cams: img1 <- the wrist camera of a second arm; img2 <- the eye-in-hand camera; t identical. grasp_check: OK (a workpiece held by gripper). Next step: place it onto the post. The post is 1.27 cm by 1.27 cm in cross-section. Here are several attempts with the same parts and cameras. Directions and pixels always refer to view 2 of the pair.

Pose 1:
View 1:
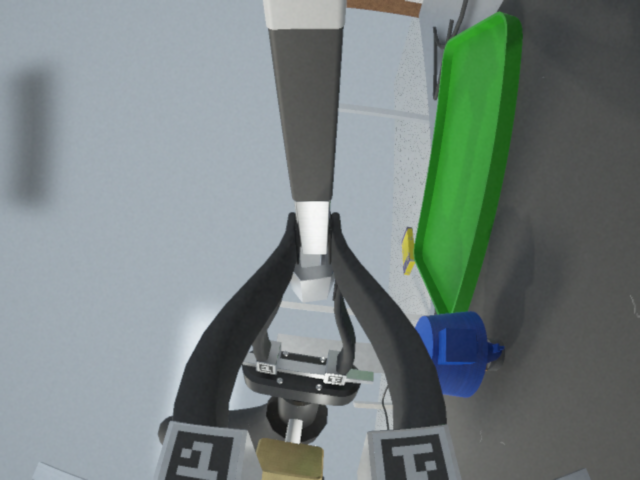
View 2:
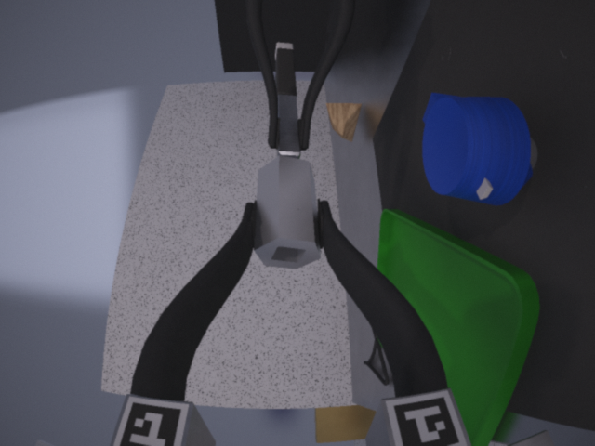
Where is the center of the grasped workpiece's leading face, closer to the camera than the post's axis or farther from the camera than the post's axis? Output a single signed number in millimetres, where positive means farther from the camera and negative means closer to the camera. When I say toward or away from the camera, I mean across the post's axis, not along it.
-2.4
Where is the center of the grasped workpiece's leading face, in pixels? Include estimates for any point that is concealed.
(287, 175)

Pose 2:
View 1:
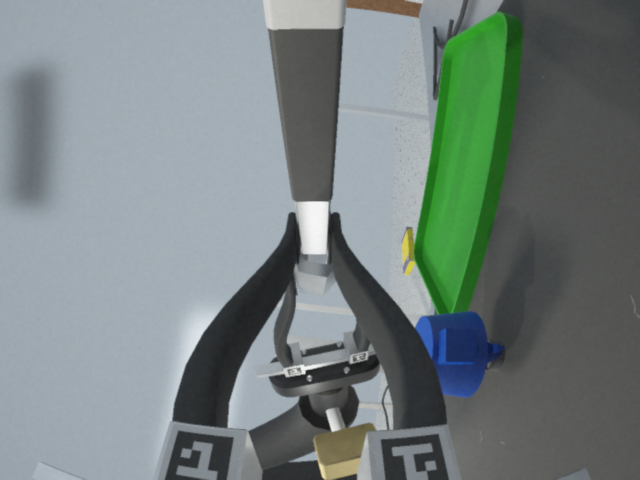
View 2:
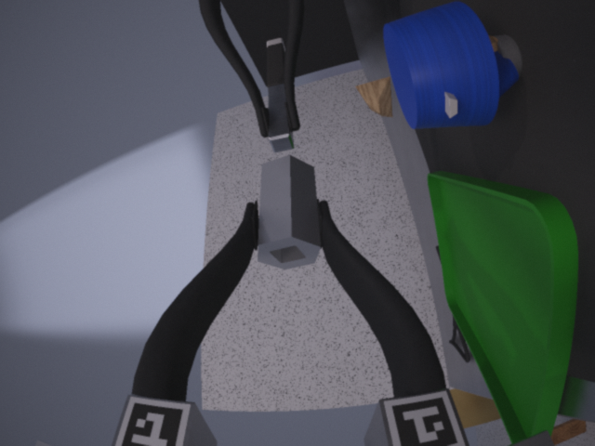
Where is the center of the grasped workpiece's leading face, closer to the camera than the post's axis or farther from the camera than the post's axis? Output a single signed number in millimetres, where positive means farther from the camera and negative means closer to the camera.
2.5
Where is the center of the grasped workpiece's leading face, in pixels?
(286, 175)
